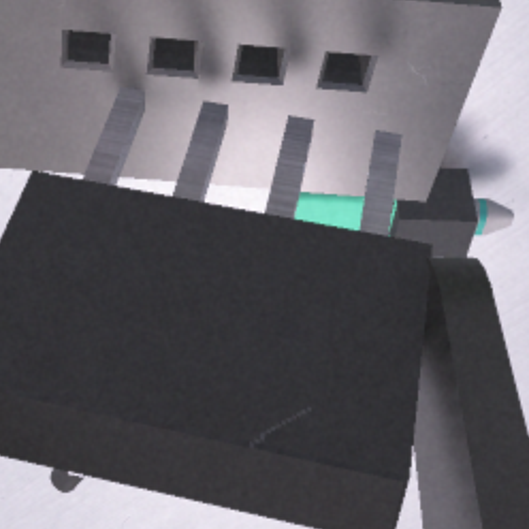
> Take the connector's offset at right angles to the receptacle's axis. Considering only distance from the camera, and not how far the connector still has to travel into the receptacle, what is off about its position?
It is too far from the camera
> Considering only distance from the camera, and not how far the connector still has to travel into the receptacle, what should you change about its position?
Move it closer to the camera
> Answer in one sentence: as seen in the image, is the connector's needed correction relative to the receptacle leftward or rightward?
Its needed correction is leftward.
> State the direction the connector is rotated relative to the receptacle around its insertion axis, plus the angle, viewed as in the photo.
counterclockwise, 5.1°
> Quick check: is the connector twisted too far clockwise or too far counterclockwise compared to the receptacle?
counterclockwise
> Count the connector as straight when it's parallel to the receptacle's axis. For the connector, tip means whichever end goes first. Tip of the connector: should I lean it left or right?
Left.
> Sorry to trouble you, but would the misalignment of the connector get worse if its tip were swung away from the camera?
Yes
